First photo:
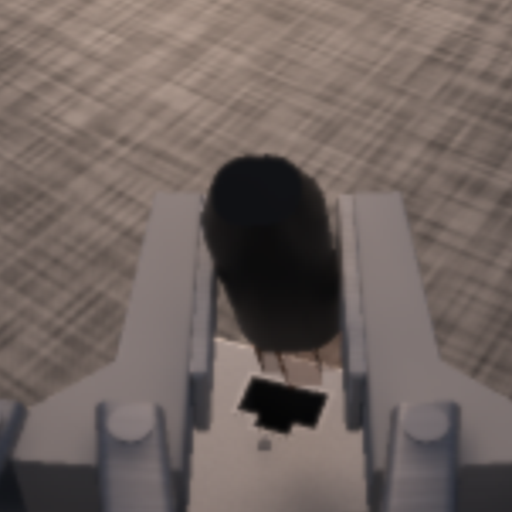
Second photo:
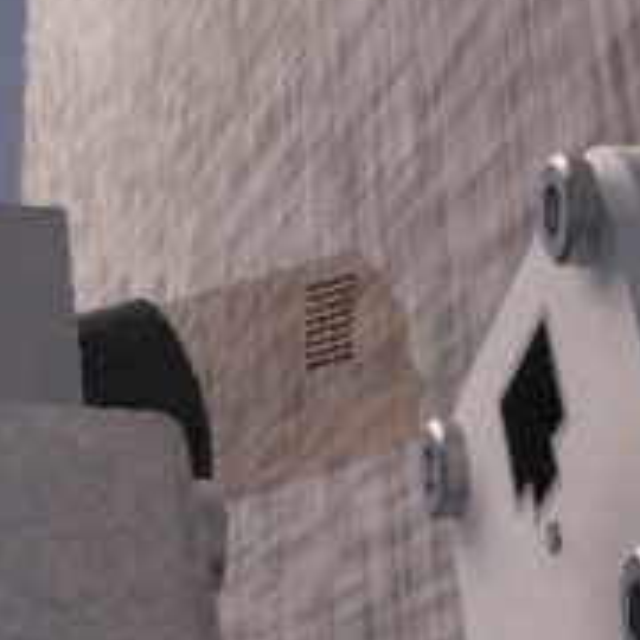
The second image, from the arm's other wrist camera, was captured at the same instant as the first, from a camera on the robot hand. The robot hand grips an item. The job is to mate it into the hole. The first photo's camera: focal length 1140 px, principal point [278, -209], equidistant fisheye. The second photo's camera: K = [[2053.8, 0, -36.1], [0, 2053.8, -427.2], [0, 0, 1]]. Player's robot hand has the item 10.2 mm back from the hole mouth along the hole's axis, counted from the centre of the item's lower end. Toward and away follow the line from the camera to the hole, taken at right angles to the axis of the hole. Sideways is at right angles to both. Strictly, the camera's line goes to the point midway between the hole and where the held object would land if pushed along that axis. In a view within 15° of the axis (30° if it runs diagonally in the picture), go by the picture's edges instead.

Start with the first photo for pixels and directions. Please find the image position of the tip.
[304, 351]
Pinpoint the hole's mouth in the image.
[283, 402]
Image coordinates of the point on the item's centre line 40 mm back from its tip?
[266, 224]
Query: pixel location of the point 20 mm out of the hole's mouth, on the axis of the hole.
[283, 316]
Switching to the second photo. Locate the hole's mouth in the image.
[531, 409]
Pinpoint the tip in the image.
[382, 347]
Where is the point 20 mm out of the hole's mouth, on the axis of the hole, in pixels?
[235, 391]
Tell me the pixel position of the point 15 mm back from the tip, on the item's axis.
[176, 408]
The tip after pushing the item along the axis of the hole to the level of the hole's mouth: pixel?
[533, 357]
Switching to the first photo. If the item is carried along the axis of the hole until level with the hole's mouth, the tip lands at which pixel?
[303, 393]
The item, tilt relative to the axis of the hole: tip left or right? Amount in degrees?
right, 7 degrees
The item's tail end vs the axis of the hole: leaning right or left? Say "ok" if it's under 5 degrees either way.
left
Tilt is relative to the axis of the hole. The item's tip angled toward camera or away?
away
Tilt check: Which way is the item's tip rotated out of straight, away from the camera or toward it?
The tip is rotated 18° away from the camera.
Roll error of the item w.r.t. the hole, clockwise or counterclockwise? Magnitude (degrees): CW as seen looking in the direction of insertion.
counterclockwise, 18 degrees
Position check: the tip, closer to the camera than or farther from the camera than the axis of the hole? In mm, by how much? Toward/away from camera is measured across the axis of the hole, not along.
farther, 1.7 mm
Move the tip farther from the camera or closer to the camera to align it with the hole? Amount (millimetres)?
closer, 1.7 mm
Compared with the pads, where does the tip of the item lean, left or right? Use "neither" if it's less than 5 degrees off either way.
right
